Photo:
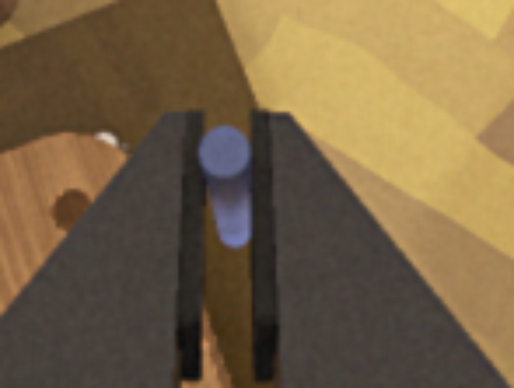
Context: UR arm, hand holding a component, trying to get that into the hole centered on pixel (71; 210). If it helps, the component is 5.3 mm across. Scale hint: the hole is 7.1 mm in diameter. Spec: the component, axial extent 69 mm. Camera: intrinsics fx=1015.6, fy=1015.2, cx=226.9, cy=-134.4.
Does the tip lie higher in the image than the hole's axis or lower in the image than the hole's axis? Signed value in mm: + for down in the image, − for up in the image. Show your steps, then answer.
Tip at (234,230), hole at (71,210)
Gap along the axis ≈ 1.8 mm
Pushed straight in, it lands at (235,230)
Its miss has a component of 20.1 px down in the image
Scale that way ≈ 6.23 px/mm
Offset = 20.1 / 6.23 = 3.2 mm
So: 3.2
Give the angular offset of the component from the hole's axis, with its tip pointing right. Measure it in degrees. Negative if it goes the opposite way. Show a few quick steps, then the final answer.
Tip at (234,230)
50 mm back along its center line: (228,181)
If it were straight, that would be at (221,229)
The difference has a component of 7.0 px right
At about 8.19 px/mm, that's 7.0 / 8.19 = 0.9 mm
Its tail end leans asin(0.9 / 50) = 1° that way, so its tip points left
So: -1
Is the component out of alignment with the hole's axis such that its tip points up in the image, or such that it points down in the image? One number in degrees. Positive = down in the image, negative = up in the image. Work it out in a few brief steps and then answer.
Tip at (234,230)
50 mm back along its center line: (228,181)
If it were straight, that would be at (221,229)
The difference has a component of 48.9 px up in the image
At about 8.63 px/mm, that's 48.9 / 8.63 = 5.7 mm
Its tail end leans asin(5.7 / 50) = 7° that way, so its tip points down in the image
So: 7
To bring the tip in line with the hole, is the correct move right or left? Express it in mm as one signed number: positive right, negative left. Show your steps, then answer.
Tip at (234,230), hole at (71,210)
Gap along the axis ≈ 1.8 mm
Pushed straight in, it lands at (235,230)
Its miss has a component of 164.1 px right
Scale that way ≈ 5.86 px/mm
Offset = 164.1 / 5.86 = 28.0 mm
So: -28.0
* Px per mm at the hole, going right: 5.8
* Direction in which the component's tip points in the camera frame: [0.02, 0.44, 0.90]
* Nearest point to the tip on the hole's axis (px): (69,209)
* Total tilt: 7°
